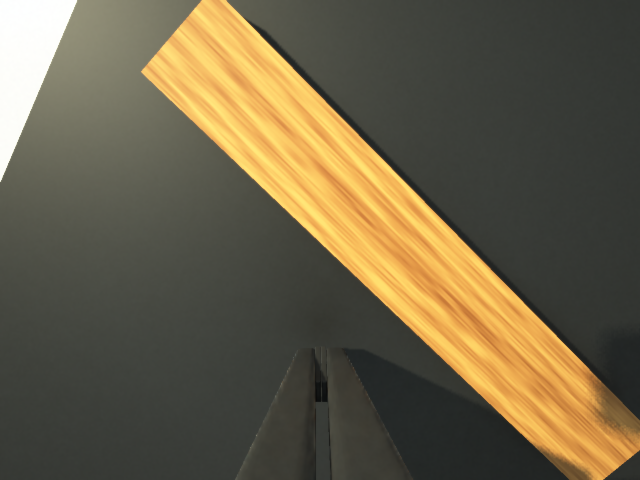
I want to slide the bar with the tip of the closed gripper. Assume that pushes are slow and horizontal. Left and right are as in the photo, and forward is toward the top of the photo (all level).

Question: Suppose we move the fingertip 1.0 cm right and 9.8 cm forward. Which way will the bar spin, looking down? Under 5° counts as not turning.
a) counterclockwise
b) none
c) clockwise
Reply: c

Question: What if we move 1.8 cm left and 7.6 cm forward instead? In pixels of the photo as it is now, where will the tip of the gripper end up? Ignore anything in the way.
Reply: (258, 107)
